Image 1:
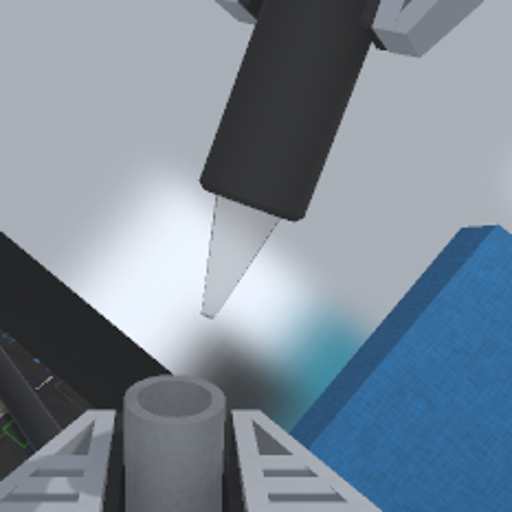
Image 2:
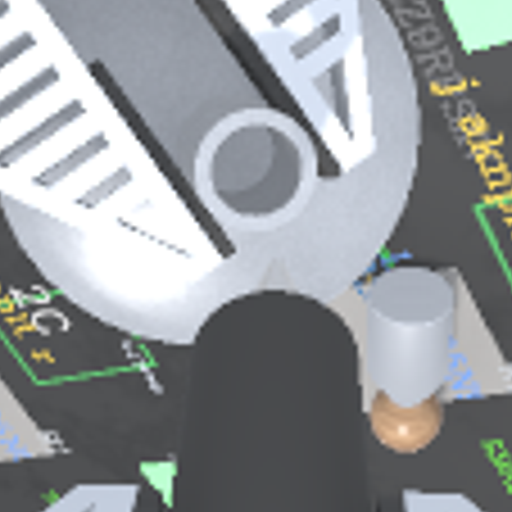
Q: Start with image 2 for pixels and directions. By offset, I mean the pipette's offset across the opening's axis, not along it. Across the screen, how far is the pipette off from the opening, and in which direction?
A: 0.6 mm to the right
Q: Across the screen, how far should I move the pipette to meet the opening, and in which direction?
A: 0.6 mm to the left
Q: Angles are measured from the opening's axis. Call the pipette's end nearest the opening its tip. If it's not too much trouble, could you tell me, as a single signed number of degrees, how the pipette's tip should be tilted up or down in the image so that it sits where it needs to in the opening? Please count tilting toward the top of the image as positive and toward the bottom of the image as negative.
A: -16°
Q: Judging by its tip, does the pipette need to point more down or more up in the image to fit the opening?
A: down
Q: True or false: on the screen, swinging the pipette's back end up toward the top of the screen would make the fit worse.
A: False
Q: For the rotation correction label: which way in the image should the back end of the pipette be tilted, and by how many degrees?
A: Right, 11°
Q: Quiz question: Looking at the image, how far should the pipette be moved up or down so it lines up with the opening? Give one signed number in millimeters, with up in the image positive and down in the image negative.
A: +9.7 mm
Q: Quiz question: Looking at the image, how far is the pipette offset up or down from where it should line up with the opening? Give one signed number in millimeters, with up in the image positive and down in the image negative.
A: -9.7 mm
